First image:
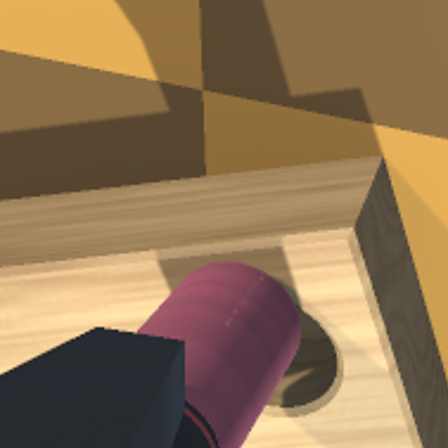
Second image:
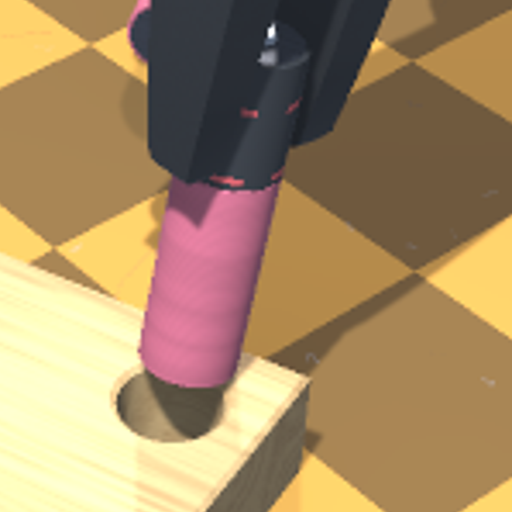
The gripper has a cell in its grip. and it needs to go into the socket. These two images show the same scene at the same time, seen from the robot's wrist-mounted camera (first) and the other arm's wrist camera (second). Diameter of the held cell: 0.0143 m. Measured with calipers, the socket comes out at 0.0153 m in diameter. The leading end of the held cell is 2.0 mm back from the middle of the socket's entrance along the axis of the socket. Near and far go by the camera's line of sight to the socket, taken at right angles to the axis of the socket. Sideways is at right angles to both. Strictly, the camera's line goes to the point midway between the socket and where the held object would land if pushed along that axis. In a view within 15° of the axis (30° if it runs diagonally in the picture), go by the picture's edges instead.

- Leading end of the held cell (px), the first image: (237, 321)
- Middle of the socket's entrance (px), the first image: (270, 358)
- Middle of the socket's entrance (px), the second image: (170, 399)
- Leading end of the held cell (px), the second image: (187, 359)
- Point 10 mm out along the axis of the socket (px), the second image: (173, 346)
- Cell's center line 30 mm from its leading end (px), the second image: (226, 175)
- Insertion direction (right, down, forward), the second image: [0.04, 0.70, 0.71]
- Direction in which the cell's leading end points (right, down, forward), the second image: [-0.11, 0.77, 0.63]
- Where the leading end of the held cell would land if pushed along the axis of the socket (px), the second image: (186, 369)
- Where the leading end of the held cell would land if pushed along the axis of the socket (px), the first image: (242, 312)
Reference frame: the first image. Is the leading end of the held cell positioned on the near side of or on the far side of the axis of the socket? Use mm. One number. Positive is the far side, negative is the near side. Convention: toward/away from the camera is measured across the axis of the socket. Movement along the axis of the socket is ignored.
-4
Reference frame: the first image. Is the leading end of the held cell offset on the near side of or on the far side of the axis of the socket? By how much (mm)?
Near side, 4 mm
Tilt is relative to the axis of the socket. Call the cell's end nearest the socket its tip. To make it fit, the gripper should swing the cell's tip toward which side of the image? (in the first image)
Left
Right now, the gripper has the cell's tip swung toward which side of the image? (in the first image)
Right
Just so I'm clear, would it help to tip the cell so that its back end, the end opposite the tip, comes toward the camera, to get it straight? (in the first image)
No
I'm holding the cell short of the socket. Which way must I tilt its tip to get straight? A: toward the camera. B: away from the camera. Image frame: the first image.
A
